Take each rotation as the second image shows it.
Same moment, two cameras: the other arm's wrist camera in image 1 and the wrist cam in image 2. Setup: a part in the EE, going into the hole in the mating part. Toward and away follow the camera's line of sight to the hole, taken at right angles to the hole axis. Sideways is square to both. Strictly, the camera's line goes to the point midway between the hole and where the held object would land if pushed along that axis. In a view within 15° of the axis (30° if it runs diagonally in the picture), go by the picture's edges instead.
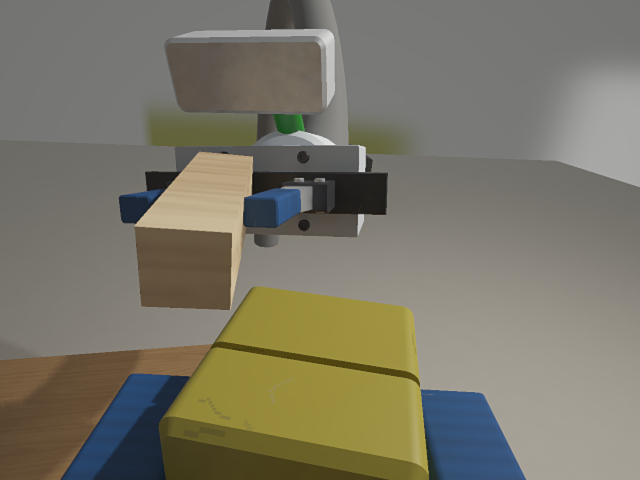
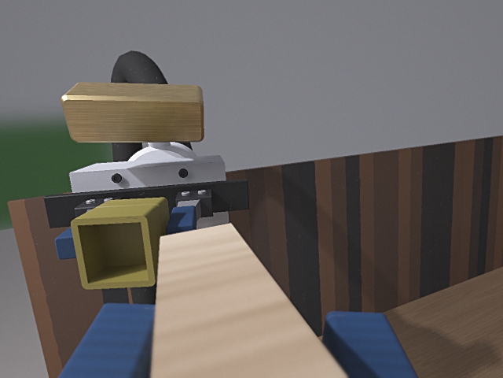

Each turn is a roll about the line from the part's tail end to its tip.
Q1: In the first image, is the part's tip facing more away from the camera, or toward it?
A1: toward
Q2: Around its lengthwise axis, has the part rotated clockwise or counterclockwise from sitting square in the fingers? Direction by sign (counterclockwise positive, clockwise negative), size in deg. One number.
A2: +9
